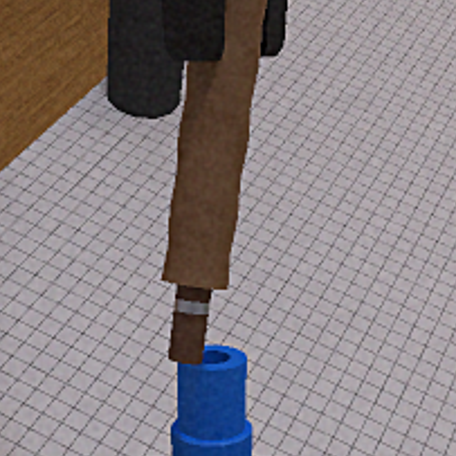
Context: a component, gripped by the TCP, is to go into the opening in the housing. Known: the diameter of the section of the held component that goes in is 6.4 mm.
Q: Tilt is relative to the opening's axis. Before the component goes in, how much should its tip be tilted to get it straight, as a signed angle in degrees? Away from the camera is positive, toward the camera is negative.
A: +13°
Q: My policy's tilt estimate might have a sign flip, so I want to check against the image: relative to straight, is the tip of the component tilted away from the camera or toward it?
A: The tip is tilted toward the camera.
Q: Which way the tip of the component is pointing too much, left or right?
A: It points too much to the left.
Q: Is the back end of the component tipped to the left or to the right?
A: right
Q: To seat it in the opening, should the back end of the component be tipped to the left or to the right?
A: left
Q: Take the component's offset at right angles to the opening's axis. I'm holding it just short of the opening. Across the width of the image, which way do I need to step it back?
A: To the right.
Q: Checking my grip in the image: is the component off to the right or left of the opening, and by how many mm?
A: Left, 5.1 mm
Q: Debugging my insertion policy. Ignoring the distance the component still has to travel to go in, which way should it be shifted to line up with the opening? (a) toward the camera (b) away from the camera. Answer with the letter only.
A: b
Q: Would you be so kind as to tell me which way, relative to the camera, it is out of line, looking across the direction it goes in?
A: Toward the camera
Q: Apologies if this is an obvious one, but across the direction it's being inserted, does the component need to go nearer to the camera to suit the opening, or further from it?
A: further
